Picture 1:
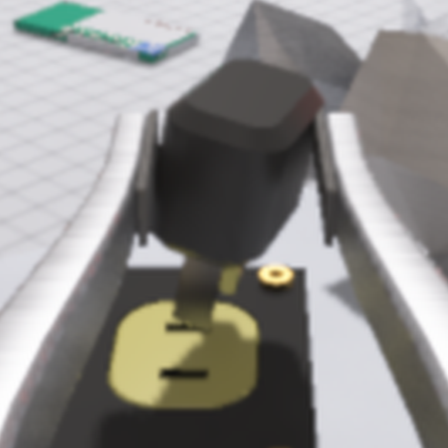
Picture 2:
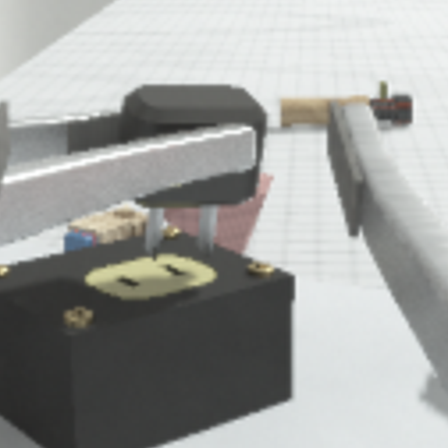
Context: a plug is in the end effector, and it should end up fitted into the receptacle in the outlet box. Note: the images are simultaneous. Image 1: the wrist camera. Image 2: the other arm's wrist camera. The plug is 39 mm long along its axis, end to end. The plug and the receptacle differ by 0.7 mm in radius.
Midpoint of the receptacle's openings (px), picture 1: [185, 350]
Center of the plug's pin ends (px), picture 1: [204, 305]
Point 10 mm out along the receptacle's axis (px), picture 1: [184, 297]
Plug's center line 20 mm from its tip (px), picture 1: [228, 199]
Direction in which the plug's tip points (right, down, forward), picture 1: [-0.20, 0.91, 0.37]
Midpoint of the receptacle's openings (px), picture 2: [150, 275]
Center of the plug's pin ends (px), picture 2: [177, 253]
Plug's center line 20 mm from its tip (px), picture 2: [187, 175]
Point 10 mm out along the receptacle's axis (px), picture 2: [149, 234]
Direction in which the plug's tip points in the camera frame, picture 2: [-0.11, 0.94, 0.33]
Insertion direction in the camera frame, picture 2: [0.01, 0.98, 0.18]
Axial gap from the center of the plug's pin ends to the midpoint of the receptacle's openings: 5 mm
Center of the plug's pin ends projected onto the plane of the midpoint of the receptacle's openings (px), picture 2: [178, 273]
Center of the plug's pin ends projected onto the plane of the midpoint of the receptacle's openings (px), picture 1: [204, 330]
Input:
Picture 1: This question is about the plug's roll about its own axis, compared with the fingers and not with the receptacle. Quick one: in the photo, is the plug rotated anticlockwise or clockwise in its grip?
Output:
It's rotated clockwise in its grip.
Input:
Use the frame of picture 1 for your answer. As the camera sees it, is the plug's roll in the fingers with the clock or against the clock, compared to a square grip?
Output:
with the clock
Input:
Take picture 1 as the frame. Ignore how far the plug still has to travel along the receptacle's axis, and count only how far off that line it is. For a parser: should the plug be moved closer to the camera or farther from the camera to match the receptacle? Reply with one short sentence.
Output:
It should be moved closer to the camera.
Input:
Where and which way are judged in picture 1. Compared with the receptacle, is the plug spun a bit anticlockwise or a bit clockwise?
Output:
clockwise
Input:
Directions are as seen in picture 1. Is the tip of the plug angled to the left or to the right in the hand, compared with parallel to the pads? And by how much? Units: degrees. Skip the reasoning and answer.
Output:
Left, 11 degrees
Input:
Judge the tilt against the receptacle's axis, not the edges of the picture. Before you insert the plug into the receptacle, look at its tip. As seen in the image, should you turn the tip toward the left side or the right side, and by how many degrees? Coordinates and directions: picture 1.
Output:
The right side, 11 degrees
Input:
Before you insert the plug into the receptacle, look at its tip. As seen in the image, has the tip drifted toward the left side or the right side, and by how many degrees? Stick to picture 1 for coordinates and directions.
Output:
The left side, 11 degrees
